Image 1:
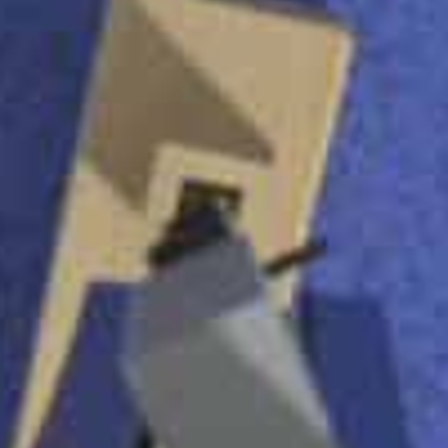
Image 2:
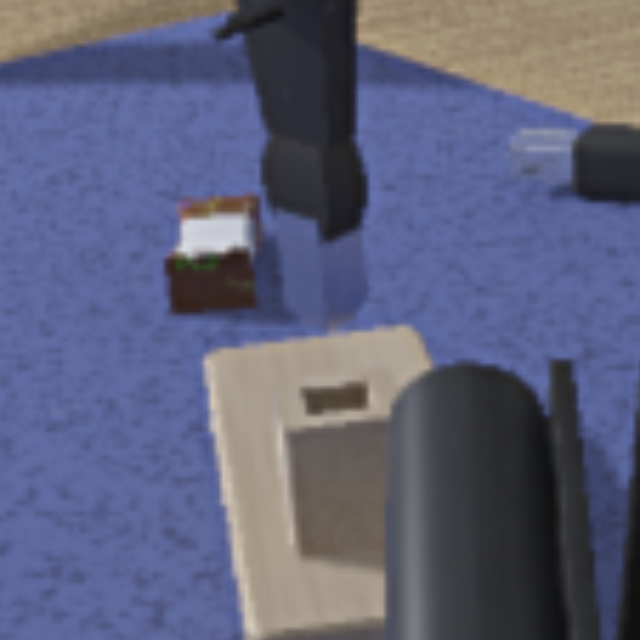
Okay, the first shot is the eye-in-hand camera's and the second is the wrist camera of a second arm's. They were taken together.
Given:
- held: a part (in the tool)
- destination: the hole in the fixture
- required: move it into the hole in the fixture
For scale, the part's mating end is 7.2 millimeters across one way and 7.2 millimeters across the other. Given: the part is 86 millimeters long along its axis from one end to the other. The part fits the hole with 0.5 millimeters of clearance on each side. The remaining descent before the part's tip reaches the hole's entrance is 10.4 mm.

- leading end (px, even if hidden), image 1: [206, 232]
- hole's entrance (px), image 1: [206, 212]
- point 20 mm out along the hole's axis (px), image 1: [203, 252]
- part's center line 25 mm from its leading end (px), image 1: [211, 267]
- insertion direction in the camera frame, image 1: [-0.01, -0.21, 0.98]
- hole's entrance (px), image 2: [337, 397]
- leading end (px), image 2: [328, 321]
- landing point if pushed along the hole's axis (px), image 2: [336, 397]
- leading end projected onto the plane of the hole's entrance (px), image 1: [207, 212]
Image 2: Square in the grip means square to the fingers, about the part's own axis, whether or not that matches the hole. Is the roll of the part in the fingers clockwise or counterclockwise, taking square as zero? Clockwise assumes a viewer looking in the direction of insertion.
counterclockwise
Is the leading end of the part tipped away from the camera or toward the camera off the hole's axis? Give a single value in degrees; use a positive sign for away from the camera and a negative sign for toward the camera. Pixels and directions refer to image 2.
6
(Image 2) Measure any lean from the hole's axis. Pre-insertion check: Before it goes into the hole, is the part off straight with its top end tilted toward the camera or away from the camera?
Its top end is tilted 6° toward the camera.
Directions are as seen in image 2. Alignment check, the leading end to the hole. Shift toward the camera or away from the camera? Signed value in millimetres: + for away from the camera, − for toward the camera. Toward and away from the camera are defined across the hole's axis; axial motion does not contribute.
0.0
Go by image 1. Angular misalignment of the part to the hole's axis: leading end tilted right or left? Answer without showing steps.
left
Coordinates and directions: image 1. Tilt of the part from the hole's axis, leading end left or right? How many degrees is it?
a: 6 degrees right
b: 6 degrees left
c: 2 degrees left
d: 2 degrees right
c
